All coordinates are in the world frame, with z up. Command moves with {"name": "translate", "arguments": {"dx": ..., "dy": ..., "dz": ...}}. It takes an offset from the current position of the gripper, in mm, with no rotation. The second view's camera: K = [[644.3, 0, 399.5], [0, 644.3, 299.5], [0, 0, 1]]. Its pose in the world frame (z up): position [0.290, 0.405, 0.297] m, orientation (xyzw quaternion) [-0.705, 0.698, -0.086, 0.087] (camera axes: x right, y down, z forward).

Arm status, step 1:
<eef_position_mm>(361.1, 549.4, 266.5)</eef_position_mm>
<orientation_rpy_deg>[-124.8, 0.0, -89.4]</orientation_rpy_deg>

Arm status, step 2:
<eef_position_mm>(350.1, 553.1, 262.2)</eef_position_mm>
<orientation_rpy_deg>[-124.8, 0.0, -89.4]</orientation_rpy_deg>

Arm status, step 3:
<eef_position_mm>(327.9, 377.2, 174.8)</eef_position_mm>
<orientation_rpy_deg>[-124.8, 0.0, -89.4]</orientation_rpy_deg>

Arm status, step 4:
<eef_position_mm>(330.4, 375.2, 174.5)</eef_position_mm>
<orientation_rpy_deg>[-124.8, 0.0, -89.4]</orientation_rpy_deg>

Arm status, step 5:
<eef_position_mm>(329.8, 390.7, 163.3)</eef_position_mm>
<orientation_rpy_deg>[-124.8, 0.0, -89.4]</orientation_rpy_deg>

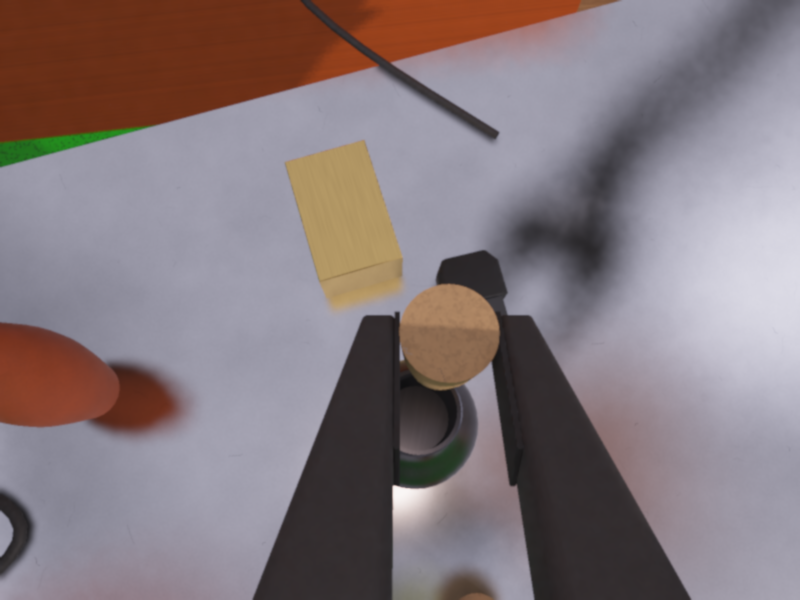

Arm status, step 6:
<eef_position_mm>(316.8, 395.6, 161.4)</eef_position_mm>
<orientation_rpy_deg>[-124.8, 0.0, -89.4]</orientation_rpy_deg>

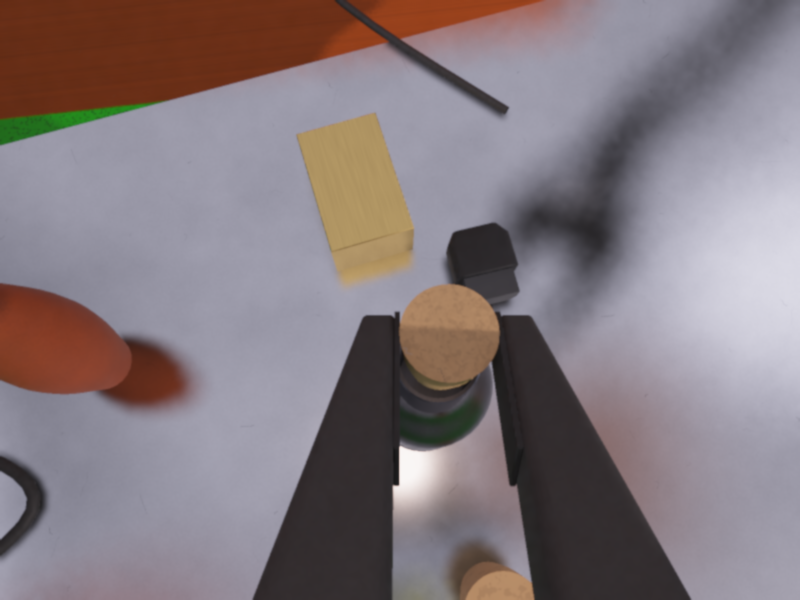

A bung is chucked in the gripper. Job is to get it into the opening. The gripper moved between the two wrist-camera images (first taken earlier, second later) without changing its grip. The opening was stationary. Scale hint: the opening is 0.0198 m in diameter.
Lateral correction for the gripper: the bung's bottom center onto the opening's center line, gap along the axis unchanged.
{"name": "translate", "arguments": {"dx": 0.4, "dy": 0.1, "dz": 0.0}}
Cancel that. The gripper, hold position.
{"name": "translate", "arguments": {"dx": 0.0, "dy": 0.0, "dz": 0.0}}
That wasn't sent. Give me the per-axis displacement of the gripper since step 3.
(-11.1, 18.4, -13.4)
